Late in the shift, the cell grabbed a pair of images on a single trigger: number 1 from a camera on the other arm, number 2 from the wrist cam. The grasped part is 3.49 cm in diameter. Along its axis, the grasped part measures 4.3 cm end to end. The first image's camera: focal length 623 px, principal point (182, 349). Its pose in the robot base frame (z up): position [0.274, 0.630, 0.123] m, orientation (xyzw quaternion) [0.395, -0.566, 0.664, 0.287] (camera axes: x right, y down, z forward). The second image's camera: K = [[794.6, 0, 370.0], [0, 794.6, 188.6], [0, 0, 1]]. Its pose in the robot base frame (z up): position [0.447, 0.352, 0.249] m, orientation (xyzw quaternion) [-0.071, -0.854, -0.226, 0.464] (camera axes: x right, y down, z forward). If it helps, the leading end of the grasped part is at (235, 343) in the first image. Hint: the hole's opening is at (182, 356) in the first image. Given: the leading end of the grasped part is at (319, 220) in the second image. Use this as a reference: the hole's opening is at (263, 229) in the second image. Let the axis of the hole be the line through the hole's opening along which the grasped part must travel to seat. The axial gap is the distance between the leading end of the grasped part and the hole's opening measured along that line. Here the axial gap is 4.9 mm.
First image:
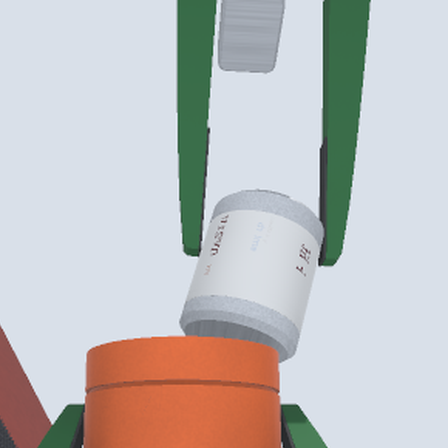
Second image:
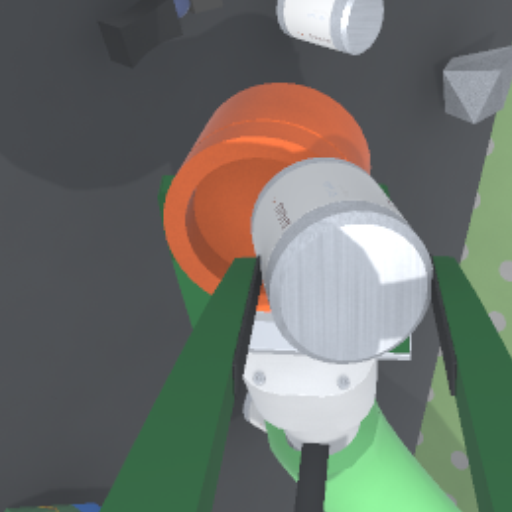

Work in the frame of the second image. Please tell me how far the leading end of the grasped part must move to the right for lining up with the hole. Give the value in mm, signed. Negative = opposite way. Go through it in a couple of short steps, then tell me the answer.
Leading end at (319, 220), hole at (263, 229)
Gap along the axis ≈ 4.9 mm
Pushed straight in, it lands at (321, 211)
Its miss has a component of 50.8 px to the right
Scale that way ≈ 3.83 px/mm
Offset = 50.8 / 3.83 = 13.3 mm
Answer: -13.3
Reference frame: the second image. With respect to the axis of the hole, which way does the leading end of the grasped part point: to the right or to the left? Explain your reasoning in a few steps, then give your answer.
Leading end at (319, 220)
30 mm back along its center line: (342, 268)
If it were straight, that would be at (305, 286)
The difference has a component of 31.5 px to the right
At about 4.54 px/mm, that's 31.5 / 4.54 = 6.9 mm
Its back end leans asin(6.9 / 30) = 13° that way, so its leading end points to the left
Answer: left
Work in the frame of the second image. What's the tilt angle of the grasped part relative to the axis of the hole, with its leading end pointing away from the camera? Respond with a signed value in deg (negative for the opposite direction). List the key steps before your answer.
Leading end at (319, 220)
30 mm back along its center line: (342, 268)
If it were straight, that would be at (305, 286)
The difference has a component of 23.0 px nearer to the camera
At about 3.82 px/mm, that's 23.0 / 3.82 = 6.0 mm
Its back end leans asin(6.0 / 30) = 12° that way, so its leading end points further from the camera
Answer: 12
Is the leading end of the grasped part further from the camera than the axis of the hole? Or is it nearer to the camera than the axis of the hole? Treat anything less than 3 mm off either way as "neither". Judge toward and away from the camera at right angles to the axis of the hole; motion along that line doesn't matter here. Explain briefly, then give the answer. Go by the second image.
The second image: leading end at (319, 220), hole at (263, 229)
The first image: leading end at (235, 343), hole at (182, 356)
Let g be the gap along the axis, d the offset away from the second image's camera, and s the offset to the right in the second image
s ≈ 13.3 mm
In the second image it looks -6.4 mm out along the axis: 0.52 g + 0.85 d - 0.05 s = -6.4
In the first image it looks 3.7 mm out along the axis: 0.98 g + 0.18 d + 0.05 s = 3.7
Solving: g = 4.9 mm, d = -9.7 mm
Answer: nearer
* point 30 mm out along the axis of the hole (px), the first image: (182, 254)
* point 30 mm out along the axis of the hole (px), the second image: (241, 293)
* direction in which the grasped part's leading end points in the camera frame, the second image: [-0.23, -0.32, 0.92]
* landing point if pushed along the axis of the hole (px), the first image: (235, 360)
